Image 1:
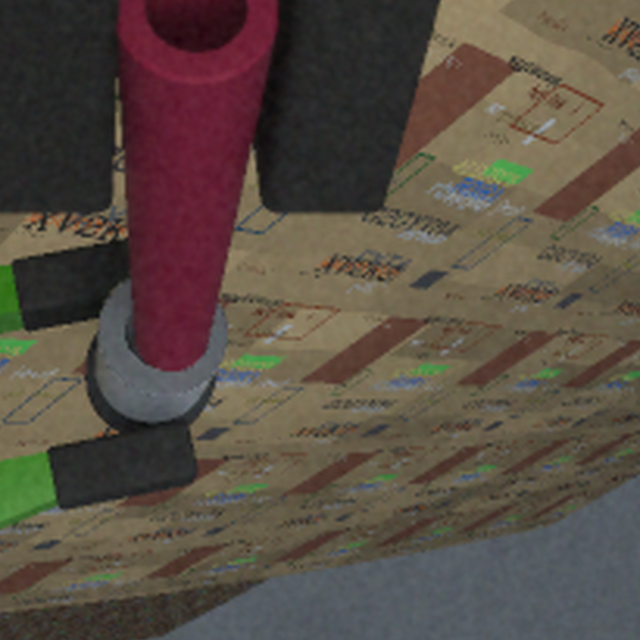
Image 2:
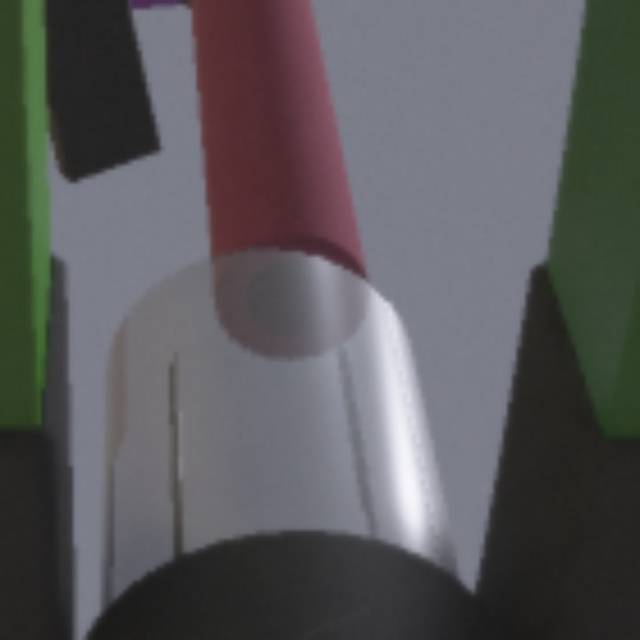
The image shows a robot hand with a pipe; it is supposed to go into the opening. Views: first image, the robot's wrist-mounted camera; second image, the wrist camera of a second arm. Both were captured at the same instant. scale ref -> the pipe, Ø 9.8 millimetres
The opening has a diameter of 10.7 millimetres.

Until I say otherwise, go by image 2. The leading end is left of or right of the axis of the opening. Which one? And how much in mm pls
right, 2.5 mm

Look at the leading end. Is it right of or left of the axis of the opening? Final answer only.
right

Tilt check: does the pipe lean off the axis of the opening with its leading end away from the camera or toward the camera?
away

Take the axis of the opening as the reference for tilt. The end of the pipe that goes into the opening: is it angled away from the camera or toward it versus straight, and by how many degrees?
Away from the camera, 3°

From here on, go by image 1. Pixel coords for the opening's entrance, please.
(163, 331)

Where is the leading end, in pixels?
(171, 335)

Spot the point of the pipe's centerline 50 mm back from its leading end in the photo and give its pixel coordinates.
(181, 215)

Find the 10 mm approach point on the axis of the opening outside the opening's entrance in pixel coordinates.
(168, 314)

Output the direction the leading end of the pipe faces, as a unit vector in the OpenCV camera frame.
[0.05, 0.34, 0.94]

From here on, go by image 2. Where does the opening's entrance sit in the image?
(259, 377)

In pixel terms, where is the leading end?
(292, 298)

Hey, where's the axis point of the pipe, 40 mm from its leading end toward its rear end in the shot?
(252, 17)

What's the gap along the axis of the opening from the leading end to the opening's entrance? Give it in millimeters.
8.7 mm

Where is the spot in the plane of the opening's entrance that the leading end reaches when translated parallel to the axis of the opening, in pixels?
(302, 377)

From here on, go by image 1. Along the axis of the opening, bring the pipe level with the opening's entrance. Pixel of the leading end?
(166, 348)

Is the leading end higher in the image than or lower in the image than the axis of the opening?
lower

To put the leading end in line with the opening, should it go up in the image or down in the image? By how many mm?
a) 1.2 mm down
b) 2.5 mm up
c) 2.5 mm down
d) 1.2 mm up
b
